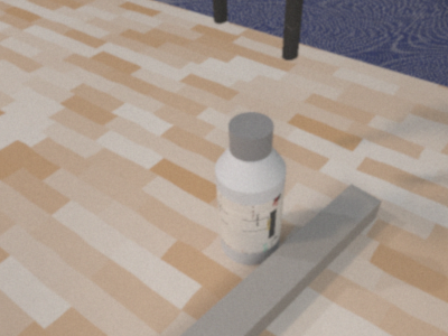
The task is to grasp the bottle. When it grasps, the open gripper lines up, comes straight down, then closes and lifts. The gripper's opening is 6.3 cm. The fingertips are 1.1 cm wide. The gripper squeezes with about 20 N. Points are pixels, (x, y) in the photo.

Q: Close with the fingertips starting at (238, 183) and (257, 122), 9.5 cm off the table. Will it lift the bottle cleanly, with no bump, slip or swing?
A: Yes.
